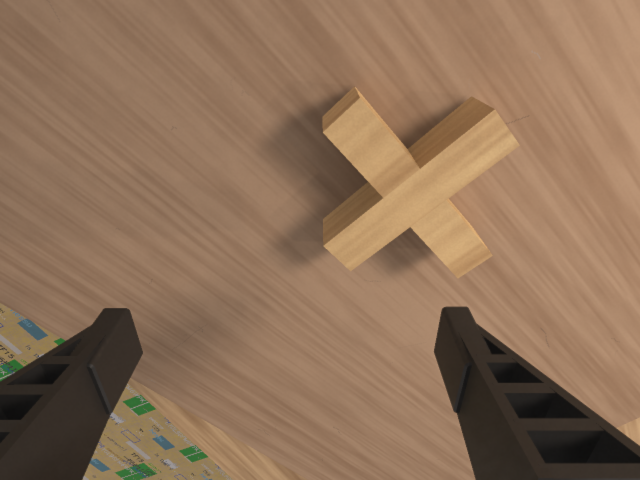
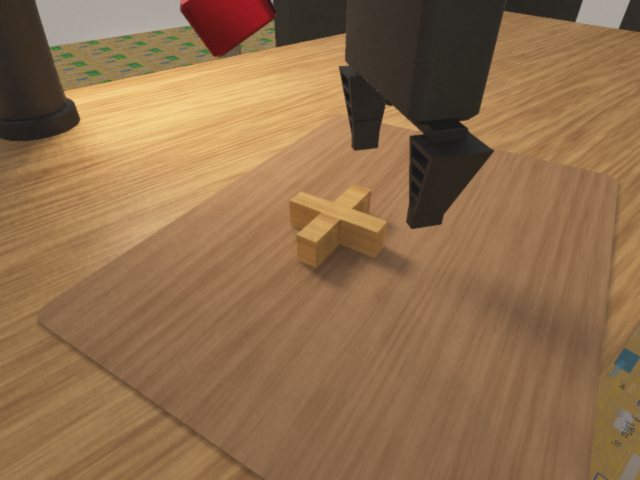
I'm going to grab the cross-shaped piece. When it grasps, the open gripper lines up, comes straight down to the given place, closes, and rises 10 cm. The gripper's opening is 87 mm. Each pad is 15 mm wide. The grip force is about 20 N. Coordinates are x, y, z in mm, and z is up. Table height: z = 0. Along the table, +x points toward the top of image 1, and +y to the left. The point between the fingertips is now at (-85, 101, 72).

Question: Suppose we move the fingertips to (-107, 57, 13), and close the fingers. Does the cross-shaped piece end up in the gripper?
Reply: No

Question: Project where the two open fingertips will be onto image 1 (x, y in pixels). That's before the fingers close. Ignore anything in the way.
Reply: (301, 274) and (496, 273)

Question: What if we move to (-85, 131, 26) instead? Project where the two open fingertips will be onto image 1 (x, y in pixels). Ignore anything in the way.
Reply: (109, 249) and (331, 248)

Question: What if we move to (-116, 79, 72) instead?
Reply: (226, 402) and (491, 401)

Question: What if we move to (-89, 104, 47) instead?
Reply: (160, 289) and (407, 288)

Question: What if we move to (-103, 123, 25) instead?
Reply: (141, 286) and (350, 285)

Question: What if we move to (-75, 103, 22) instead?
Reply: (180, 220) and (404, 219)

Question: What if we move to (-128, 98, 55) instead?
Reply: (189, 384) and (417, 383)

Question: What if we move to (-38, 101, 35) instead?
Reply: (151, 135) and (428, 133)
